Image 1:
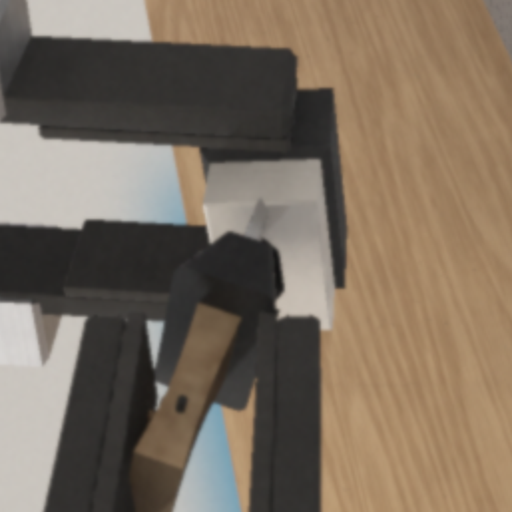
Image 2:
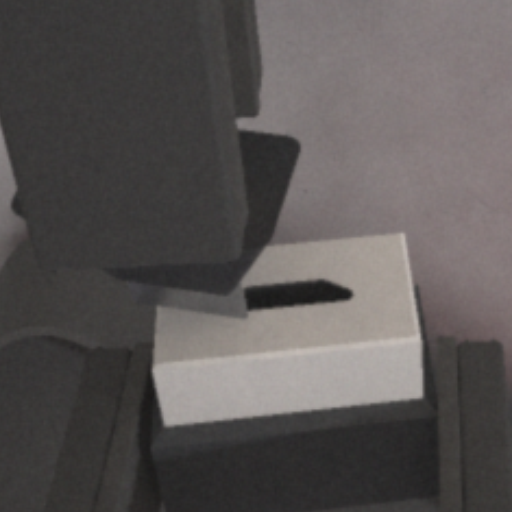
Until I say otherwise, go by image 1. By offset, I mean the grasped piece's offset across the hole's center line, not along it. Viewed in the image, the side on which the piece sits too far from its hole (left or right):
Left

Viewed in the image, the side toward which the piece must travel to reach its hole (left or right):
Right

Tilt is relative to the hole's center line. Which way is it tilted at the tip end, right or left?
right

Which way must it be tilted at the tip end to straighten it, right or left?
left

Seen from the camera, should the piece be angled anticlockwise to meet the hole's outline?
Yes

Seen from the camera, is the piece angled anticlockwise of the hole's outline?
No

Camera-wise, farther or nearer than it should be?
Nearer

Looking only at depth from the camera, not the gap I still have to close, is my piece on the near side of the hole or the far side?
It's on the near side.

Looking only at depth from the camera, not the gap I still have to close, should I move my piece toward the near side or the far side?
Toward the far side.
